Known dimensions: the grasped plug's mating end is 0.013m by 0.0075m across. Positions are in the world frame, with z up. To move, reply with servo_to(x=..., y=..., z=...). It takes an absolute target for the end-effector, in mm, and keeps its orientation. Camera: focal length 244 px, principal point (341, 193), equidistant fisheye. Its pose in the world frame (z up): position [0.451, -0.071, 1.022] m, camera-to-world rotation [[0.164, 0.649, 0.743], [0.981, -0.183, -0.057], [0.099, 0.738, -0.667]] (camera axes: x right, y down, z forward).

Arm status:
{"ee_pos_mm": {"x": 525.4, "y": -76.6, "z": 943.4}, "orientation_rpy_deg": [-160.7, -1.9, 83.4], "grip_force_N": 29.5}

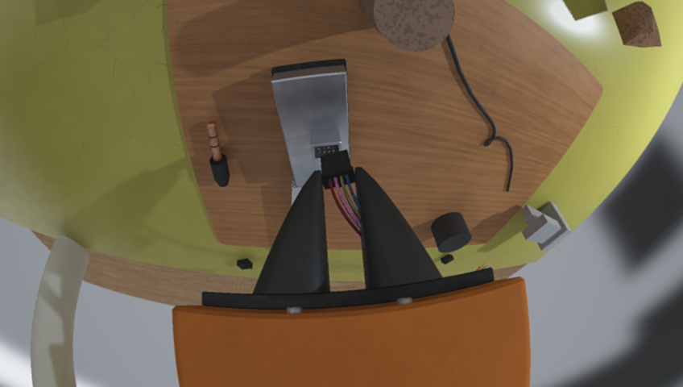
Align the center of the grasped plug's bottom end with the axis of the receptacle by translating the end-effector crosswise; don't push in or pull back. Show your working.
Now at {"x": 525.4, "y": -76.6, "z": 943.4}
Move by {"x": 4.9, "y": -4.6, "z": 0.0}
x: 525.4 + 4.9 = 530.3
y: -76.6 - 4.6 = -81.2
z: 943.4 + 0.0 = 943.4
=> servo_to(x=530.3, y=-81.2, z=943.4)
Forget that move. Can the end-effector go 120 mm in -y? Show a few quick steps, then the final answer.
Now at {"x": 525.4, "y": -76.6, "z": 943.4}
Move by {"x": 0.0, "y": -120.0, "z": 0.0}
x: 525.4 + 0.0 = 525.4
y: -76.6 - 120.0 = -196.6
z: 943.4 + 0.0 = 943.4
=> servo_to(x=525.4, y=-196.6, z=943.4)
